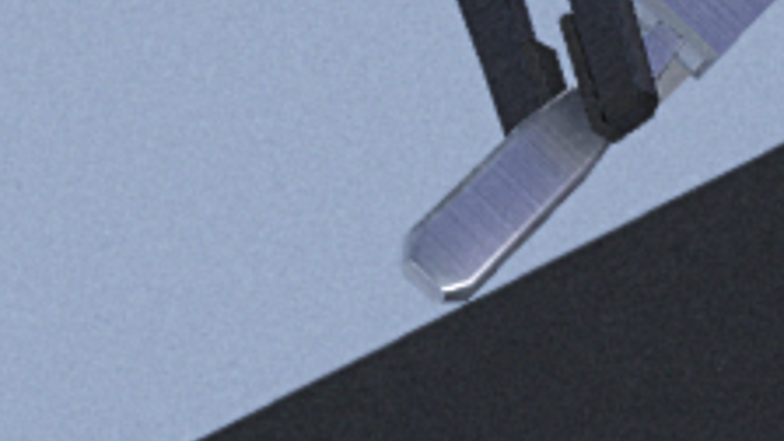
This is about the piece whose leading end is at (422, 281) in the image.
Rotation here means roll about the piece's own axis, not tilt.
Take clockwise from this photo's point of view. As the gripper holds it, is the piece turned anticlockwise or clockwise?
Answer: anticlockwise
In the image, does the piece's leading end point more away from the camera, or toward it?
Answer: toward
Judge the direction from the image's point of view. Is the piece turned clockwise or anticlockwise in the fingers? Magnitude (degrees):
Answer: anticlockwise, 10.4°
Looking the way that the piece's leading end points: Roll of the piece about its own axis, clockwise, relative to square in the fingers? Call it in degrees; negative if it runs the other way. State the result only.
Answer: 10.4
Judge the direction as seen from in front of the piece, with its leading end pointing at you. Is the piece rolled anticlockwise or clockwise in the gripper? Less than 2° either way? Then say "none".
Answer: anticlockwise
